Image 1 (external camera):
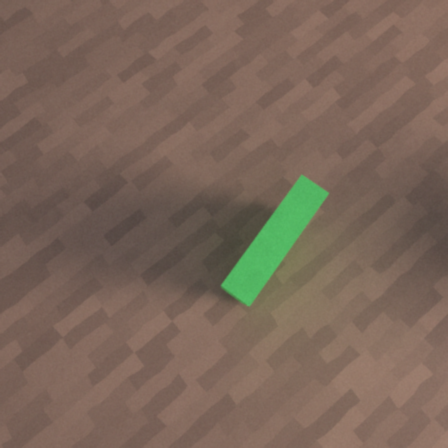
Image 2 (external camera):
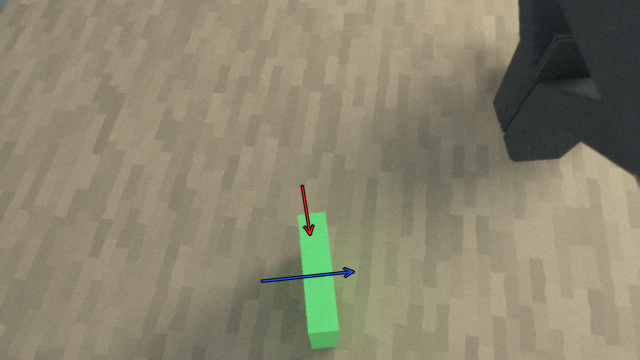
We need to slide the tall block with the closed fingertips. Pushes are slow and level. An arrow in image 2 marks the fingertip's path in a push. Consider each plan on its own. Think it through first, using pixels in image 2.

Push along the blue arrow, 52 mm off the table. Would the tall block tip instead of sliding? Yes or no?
Center of mass: (318, 284)
Path: (262, 281) to (352, 271)
The push is 52 mm up, and the edge of the base is 7 mm past the center of mass.
Tipping takes table friction over about 0.1, and most tables have more.
Answer: Yes

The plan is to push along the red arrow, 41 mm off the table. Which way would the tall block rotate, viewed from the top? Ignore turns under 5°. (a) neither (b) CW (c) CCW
Center of mass: (318, 284)
Path: (302, 186) to (310, 234)
The line of the push goes through the center of mass.
That leaves almost no lever to turn it.
Answer: a
